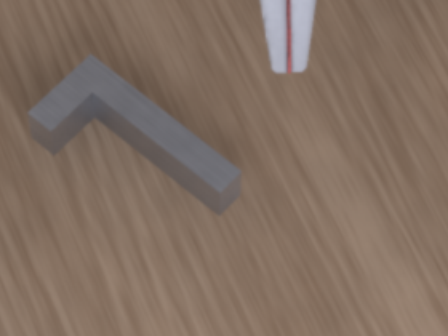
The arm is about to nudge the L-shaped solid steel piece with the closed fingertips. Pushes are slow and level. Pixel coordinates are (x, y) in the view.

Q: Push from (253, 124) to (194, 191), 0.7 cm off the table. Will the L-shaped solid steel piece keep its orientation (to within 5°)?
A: No
